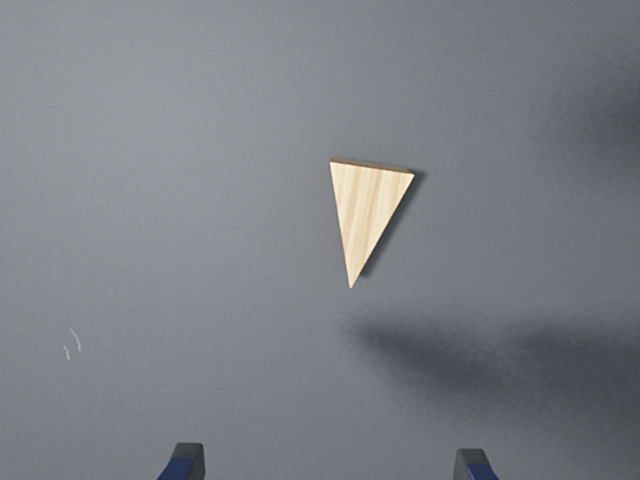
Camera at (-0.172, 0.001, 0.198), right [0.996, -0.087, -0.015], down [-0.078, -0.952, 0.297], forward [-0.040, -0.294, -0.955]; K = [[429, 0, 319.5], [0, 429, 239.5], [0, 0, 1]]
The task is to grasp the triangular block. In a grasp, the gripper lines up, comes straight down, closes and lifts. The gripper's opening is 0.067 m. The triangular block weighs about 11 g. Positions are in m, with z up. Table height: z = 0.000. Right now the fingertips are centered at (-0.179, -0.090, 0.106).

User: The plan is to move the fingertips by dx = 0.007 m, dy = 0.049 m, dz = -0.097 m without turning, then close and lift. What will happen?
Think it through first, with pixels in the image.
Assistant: Open fingertips: (259, 201) and (408, 203)
Their height above the table: 0.008 m
Way in: clear.
The fingers overlap it by 0.011 m from their tips.
Width at the pads: 0.027 m
Once gripped, the pads press on it about 20° from head-on.
Weight: about 11 g
Center of mass: (362, 206), 0.001 m horizontally from the middle of where it's gripped
The pads can hold that.
Answer: It's held firmly, and lifts cleanly.

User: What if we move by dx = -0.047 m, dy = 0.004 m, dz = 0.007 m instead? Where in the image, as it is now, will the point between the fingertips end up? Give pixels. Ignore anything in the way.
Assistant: (144, 479)

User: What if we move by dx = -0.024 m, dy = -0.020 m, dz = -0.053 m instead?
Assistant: (272, 399)
